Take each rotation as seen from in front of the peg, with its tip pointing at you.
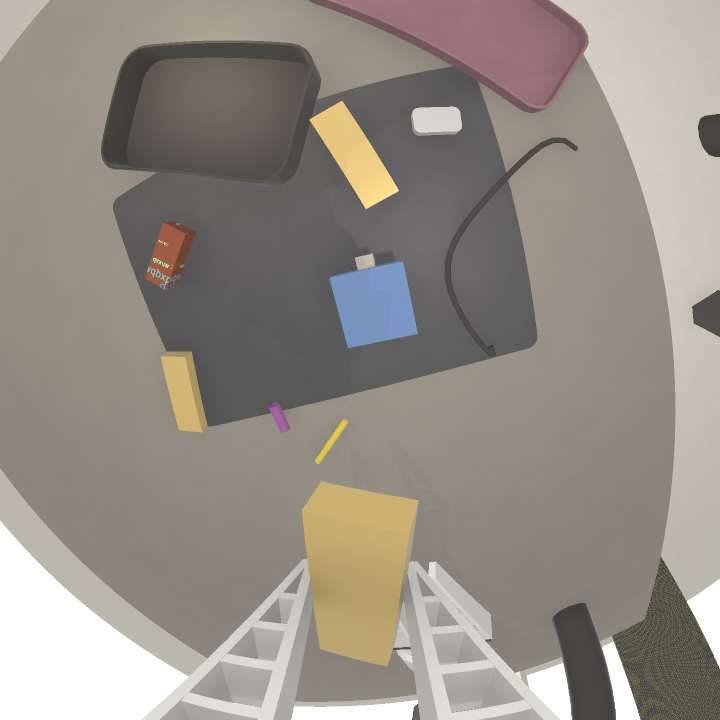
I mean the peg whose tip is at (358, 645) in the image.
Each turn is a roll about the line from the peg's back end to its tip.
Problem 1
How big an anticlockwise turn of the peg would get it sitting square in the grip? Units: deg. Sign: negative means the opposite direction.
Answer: -16.1
